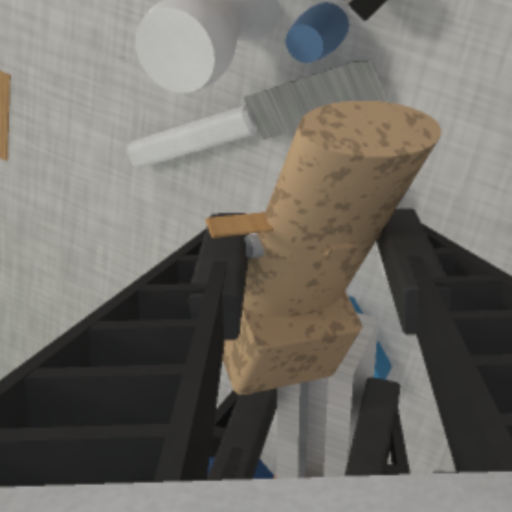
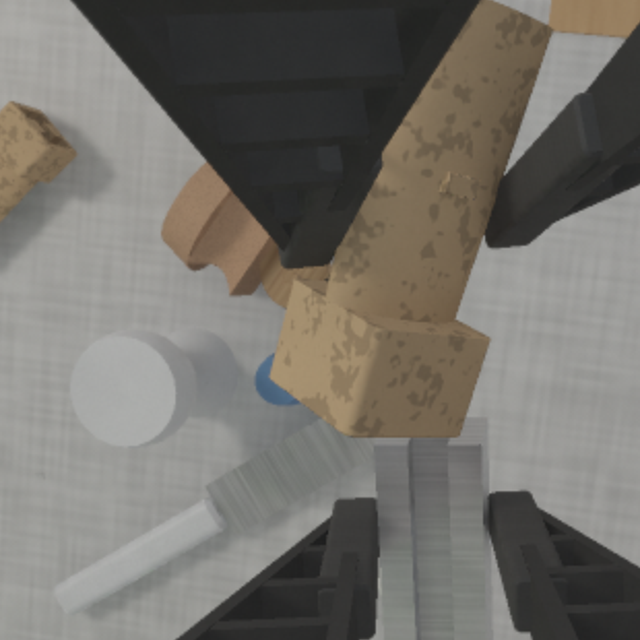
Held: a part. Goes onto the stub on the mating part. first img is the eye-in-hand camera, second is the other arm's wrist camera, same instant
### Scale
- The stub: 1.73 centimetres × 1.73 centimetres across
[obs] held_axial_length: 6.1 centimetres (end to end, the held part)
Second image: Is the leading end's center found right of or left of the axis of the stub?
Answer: Left
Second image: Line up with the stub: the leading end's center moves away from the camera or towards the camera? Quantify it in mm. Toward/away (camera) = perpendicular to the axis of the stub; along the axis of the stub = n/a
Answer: 11 mm away
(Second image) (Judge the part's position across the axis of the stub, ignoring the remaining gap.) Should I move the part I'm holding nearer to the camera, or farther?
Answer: I should move it farther.
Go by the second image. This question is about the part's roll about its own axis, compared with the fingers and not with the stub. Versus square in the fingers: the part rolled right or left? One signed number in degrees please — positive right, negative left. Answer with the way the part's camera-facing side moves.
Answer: 21.6
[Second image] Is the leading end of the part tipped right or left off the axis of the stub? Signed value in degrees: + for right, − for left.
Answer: -18.5
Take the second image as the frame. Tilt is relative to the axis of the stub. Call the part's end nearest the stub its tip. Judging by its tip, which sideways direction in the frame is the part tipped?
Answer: Left
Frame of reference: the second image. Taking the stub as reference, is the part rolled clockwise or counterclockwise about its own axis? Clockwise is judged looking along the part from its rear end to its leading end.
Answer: Counterclockwise
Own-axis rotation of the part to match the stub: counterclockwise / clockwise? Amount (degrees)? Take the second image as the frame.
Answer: 46.5° clockwise
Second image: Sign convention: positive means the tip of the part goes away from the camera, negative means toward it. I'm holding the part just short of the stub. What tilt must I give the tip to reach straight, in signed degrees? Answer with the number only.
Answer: -4.3
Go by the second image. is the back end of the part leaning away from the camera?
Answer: no
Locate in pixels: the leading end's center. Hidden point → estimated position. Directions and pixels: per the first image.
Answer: (267, 337)
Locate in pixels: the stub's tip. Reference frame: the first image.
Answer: (328, 334)
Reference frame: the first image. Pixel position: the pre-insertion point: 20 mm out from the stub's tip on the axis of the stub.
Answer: (332, 265)
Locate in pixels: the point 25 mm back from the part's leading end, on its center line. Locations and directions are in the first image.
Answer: (305, 262)
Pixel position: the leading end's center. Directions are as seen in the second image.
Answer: (364, 407)
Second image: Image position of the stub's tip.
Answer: (433, 430)
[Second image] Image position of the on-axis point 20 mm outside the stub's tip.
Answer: (428, 311)
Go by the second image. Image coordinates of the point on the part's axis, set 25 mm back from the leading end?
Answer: (408, 252)
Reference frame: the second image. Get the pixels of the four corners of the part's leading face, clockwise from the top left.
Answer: (264, 376), (378, 382), (463, 438), (346, 438)
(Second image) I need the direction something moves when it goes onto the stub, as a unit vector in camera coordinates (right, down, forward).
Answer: [0.04, 0.97, 0.25]
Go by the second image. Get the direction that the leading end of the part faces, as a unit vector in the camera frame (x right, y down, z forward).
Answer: [-0.28, 0.91, 0.29]
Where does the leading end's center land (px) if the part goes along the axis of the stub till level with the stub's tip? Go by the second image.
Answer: (366, 451)
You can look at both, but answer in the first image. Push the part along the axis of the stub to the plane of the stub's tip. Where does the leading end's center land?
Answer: (267, 361)
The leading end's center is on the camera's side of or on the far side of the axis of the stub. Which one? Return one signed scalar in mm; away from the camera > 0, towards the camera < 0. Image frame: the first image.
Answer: -8
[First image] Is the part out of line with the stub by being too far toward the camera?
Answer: Yes
